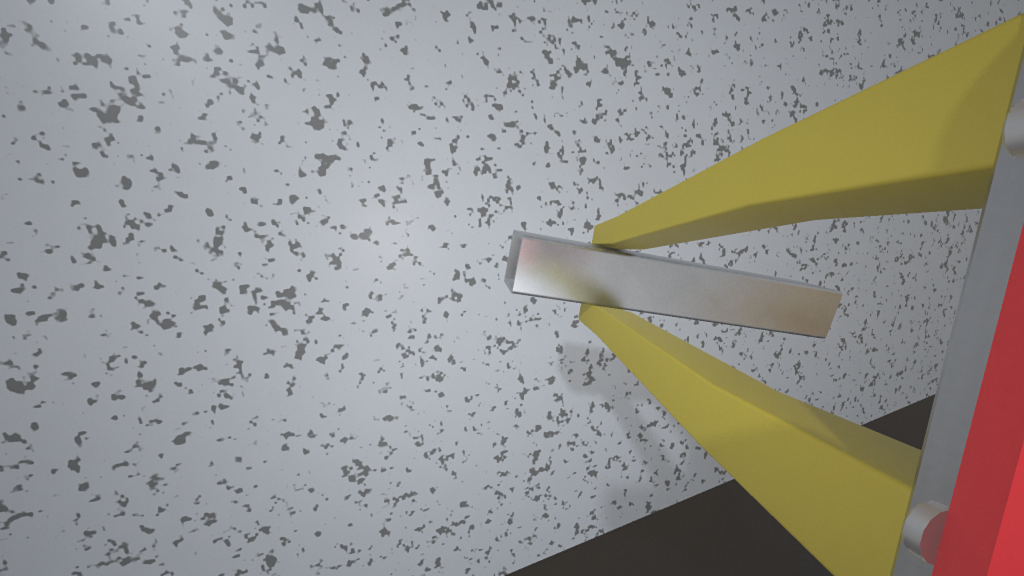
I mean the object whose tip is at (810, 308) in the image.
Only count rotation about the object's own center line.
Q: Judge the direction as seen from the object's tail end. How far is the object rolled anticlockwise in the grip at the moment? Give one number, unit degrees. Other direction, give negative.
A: -8
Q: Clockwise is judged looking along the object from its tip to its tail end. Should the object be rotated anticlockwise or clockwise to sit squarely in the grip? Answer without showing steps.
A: Clockwise
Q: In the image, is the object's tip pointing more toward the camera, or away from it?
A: Away
